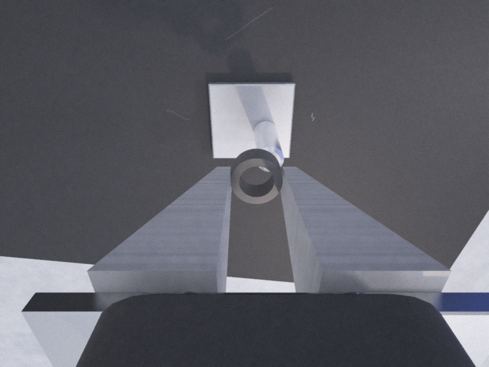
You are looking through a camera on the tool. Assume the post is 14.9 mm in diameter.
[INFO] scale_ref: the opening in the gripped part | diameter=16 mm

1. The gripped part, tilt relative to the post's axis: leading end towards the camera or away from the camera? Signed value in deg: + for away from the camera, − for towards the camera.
0
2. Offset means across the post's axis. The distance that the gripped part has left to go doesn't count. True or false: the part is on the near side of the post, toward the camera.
True
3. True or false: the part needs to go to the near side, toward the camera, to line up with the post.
False
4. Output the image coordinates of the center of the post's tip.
(270, 161)
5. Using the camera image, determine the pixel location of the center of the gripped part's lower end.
(256, 170)
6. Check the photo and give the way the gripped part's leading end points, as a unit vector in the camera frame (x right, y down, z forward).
[0.01, -0.50, 0.87]
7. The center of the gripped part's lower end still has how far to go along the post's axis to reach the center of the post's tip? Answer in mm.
14 mm
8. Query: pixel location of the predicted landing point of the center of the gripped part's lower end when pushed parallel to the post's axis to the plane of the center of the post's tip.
(255, 158)
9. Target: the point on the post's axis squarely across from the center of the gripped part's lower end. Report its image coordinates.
(272, 173)
